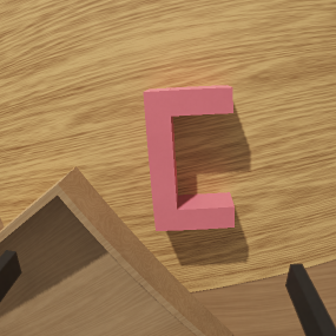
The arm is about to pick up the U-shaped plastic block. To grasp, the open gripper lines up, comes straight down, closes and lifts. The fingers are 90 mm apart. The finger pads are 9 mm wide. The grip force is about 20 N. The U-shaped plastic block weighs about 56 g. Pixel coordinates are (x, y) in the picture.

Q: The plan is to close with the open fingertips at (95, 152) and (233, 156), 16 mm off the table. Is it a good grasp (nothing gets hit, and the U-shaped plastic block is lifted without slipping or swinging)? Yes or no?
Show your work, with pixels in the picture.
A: Way in: clear.
The fingers overlap it by 9 mm from their tips.
Width at the pads: 15 mm
Once gripped, the pads press on it head-on.
Weight: about 56 g
Center of mass: (181, 159), 13 mm horizontally from the middle of where it's gripped
The pads can hold that.
Answer: Yes
